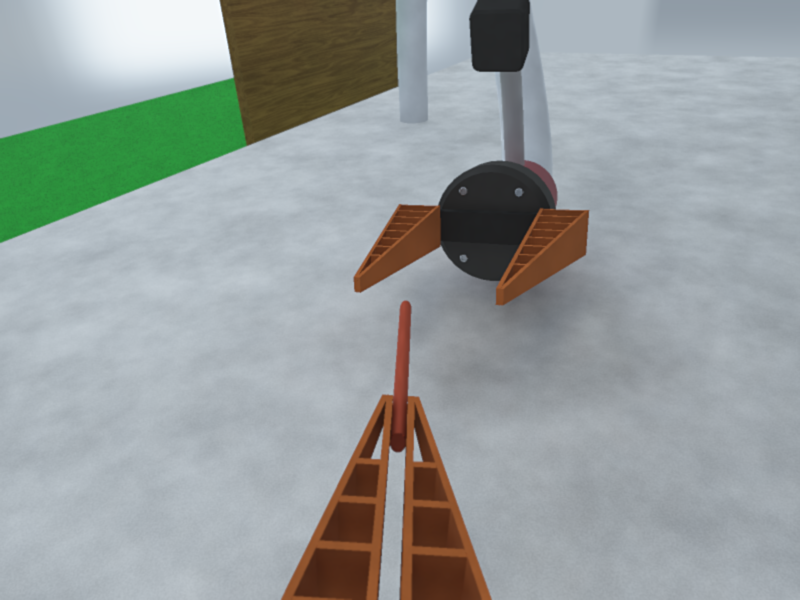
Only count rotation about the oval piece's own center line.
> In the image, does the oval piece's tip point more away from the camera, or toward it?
away
